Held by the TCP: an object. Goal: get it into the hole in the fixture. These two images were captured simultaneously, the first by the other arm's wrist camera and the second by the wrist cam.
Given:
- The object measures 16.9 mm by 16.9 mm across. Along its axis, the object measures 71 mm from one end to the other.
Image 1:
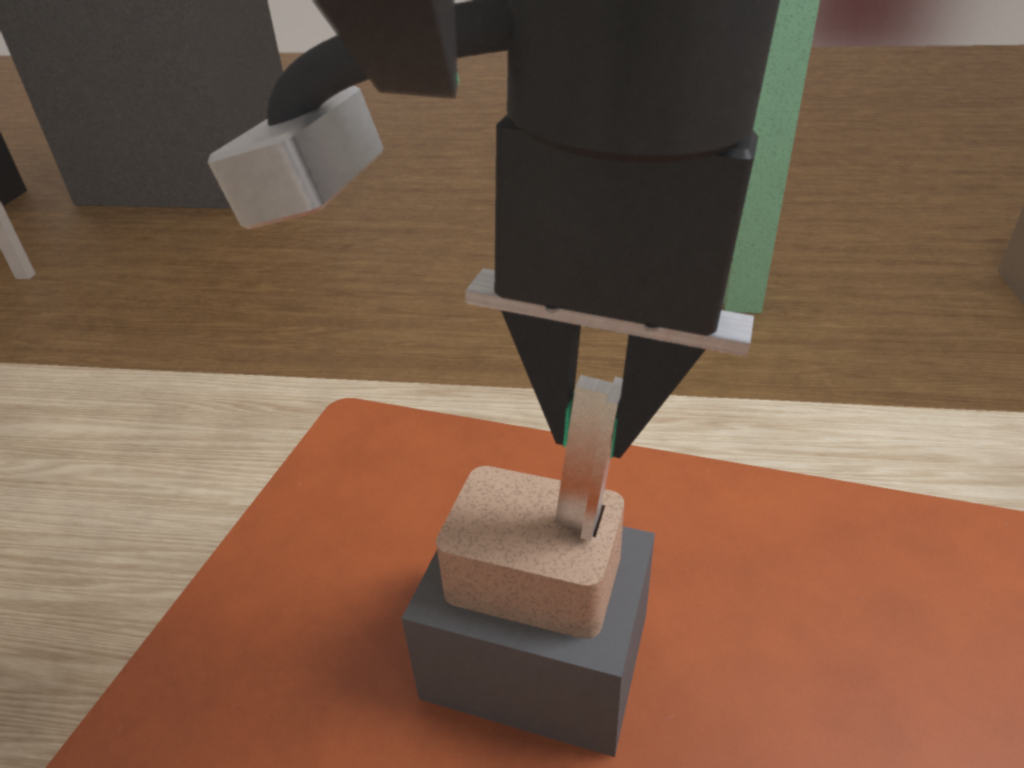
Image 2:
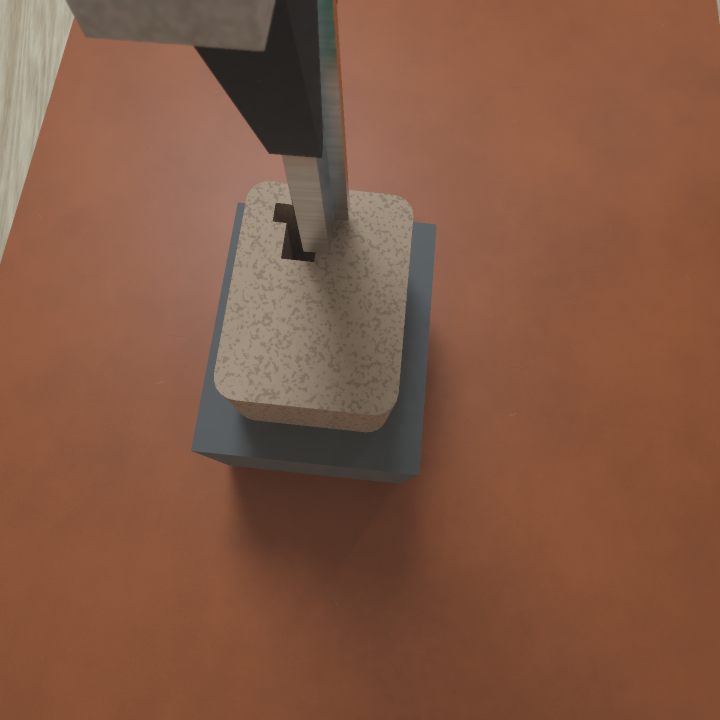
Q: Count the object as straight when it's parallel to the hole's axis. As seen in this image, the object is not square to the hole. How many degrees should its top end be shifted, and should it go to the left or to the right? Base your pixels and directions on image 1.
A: 7 degrees, to the left
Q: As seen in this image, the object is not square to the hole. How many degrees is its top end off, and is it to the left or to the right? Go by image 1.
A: 7 degrees, to the right
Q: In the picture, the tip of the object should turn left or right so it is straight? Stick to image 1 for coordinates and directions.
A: right
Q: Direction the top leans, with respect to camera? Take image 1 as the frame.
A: Away from the camera.
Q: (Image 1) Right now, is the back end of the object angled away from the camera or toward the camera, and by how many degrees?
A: Away from the camera, 3 degrees
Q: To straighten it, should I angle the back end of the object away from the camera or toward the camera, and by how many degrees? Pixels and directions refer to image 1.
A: Toward the camera, 3 degrees
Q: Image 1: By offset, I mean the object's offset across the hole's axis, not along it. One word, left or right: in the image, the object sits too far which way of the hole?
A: left
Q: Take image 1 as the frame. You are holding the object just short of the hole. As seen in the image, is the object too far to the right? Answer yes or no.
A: No
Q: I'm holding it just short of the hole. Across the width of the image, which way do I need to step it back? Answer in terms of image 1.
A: To the right.
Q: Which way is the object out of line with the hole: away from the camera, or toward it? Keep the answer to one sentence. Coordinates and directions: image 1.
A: It is out of line toward the camera.
